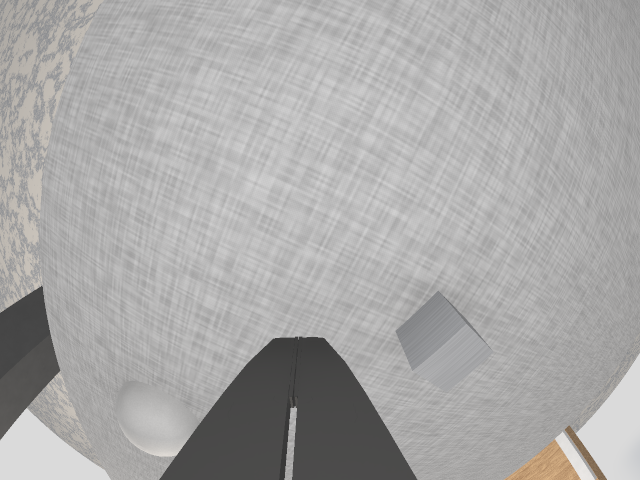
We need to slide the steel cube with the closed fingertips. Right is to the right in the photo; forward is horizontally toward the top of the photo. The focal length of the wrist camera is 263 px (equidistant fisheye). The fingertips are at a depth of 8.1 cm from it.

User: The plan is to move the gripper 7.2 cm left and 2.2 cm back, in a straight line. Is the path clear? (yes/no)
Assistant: yes
